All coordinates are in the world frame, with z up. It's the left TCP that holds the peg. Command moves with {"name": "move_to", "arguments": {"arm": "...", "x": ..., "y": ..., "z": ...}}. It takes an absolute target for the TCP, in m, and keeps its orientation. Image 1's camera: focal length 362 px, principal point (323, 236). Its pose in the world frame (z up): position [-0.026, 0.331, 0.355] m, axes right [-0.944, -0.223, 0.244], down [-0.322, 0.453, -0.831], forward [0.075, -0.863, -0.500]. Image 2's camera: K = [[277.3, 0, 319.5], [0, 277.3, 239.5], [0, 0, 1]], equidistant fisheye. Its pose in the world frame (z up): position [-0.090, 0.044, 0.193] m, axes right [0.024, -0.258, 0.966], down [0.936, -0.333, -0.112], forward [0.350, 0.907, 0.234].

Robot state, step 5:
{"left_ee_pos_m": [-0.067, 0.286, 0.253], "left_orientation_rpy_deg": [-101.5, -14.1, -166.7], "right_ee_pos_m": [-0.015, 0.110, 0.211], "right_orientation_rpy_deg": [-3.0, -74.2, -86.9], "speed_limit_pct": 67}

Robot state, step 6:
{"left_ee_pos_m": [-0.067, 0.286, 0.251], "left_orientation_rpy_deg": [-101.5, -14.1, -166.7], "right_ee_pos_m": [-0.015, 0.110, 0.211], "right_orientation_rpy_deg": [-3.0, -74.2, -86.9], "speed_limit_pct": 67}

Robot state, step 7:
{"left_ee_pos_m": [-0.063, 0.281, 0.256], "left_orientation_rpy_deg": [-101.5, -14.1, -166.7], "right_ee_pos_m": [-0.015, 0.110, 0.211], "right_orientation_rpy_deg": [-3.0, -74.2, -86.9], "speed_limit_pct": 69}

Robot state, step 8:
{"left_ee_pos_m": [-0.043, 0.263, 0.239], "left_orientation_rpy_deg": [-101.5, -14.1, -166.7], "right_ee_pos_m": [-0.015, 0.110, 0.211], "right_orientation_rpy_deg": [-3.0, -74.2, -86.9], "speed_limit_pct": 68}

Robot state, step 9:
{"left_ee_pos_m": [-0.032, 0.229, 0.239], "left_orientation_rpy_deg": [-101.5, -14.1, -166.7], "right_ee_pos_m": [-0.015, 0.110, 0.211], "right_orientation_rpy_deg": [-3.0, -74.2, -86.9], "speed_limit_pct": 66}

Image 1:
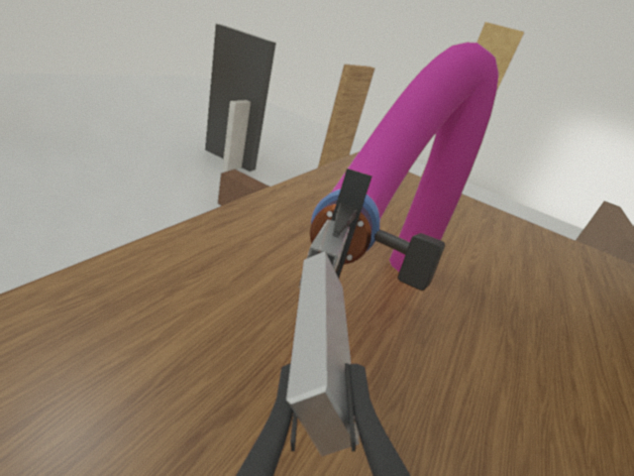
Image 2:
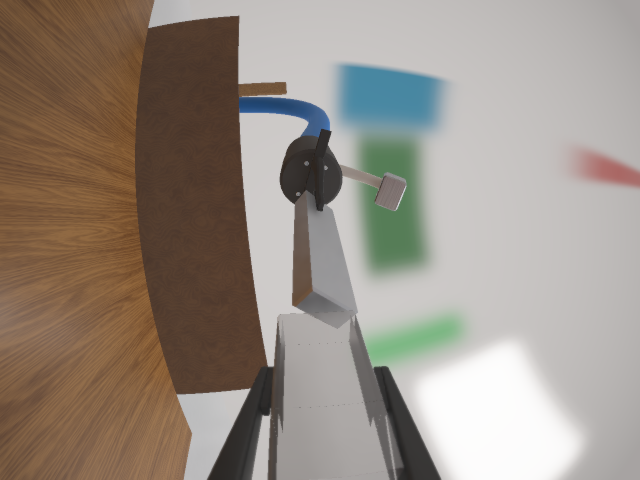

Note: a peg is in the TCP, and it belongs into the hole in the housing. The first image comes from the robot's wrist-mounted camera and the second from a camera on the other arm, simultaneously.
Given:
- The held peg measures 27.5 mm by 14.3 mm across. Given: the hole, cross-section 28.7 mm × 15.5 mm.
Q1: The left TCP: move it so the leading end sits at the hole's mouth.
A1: {"name": "move_to", "arguments": {"arm": "left", "x": -0.028, "y": 0.222, "z": 0.233}}

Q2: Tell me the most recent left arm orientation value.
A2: [-101.5, -14.1, -166.7]
